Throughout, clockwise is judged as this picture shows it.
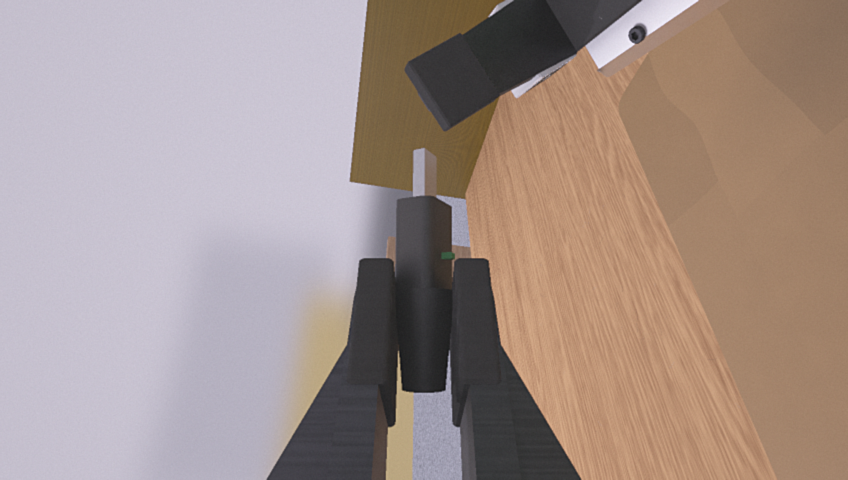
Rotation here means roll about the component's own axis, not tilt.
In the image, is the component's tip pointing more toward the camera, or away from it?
away
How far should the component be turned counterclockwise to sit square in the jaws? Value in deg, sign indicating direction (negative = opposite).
-28
